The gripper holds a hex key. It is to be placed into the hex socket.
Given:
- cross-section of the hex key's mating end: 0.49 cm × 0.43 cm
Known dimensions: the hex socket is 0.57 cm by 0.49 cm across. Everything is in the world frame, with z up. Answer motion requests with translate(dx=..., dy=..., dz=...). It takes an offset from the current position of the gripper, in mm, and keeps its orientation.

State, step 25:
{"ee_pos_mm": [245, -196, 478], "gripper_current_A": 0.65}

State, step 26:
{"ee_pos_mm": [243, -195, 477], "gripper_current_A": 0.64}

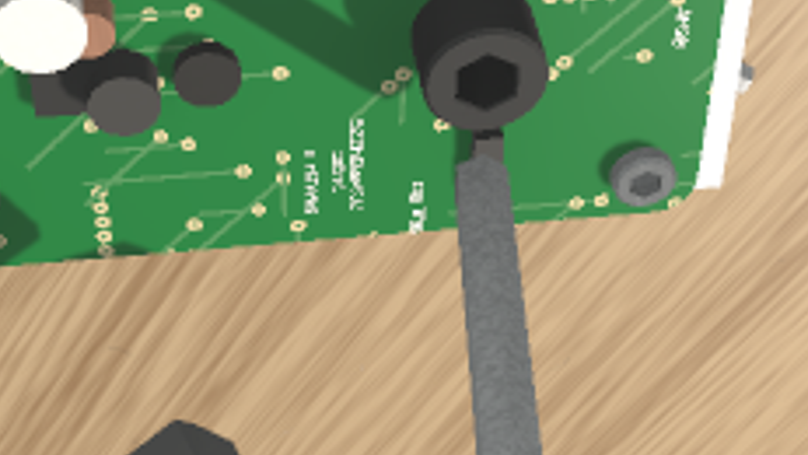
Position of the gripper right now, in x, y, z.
[243, -195, 477]
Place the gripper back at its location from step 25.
translate(dx=2, dy=-1, dz=1)
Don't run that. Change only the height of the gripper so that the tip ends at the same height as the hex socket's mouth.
translate(dx=0, dy=0, dz=0)
